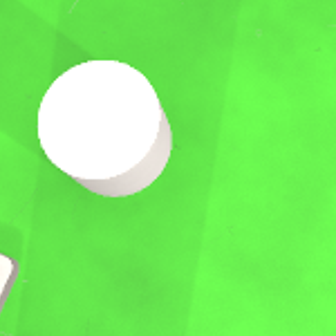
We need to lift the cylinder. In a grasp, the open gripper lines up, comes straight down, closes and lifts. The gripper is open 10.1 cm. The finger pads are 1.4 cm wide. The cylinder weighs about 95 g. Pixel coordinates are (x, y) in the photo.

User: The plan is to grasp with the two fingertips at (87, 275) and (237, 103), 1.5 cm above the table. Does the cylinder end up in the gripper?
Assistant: No
